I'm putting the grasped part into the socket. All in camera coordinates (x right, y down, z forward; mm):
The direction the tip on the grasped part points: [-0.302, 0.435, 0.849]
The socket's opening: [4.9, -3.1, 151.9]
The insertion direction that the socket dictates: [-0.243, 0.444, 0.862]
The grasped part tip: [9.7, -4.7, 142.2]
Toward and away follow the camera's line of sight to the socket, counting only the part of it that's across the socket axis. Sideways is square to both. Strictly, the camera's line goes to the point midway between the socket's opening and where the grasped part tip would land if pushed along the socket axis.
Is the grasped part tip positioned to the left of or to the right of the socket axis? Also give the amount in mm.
right, 3.5 mm
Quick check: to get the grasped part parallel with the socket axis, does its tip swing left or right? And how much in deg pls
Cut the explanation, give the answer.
right, 3 deg
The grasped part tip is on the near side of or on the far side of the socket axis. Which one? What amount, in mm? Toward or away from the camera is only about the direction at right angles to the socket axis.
near side, 1.6 mm
